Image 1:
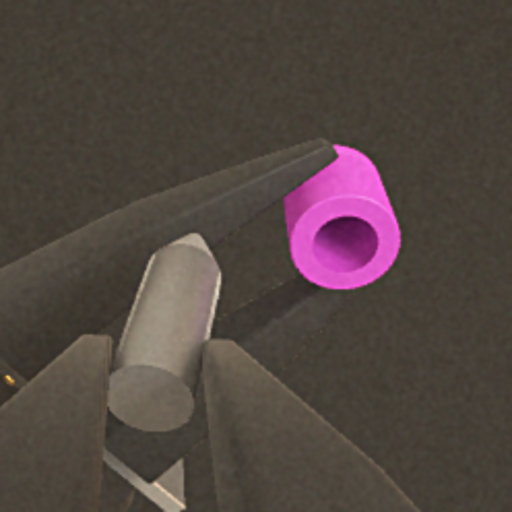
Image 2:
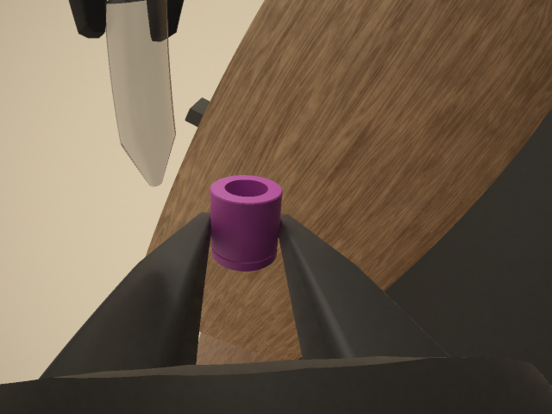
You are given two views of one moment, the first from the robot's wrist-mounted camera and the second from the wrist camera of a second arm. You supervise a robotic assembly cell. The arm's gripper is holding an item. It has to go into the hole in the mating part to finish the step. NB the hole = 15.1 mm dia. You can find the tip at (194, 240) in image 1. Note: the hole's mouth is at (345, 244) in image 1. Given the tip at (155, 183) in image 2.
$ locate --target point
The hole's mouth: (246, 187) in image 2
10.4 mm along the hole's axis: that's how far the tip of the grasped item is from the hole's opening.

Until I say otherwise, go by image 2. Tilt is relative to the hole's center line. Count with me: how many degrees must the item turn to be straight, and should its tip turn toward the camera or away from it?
5 degrees, toward the camera.

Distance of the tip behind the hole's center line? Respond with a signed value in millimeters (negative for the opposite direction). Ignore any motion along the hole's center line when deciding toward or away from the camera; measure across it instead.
-20.1

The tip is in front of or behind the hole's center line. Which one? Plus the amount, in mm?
in front, 20.1 mm

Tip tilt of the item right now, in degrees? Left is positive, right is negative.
-4°

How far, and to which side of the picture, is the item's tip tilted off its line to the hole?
4° to the right
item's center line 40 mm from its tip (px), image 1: (157, 367)
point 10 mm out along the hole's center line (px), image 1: (351, 269)
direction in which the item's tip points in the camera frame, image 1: [0.10, -0.62, 0.78]
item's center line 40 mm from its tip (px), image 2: (136, 30)
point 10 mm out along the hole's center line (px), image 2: (247, 160)
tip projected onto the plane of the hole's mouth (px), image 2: (158, 217)
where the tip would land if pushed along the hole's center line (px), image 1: (195, 216)

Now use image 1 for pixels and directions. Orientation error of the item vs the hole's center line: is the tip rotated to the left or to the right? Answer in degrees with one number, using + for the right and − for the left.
7

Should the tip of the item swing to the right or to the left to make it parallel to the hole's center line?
left

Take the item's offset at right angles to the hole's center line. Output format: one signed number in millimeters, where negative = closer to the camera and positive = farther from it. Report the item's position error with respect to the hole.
-11.4

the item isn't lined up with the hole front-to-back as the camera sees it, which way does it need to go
back, away from the camera
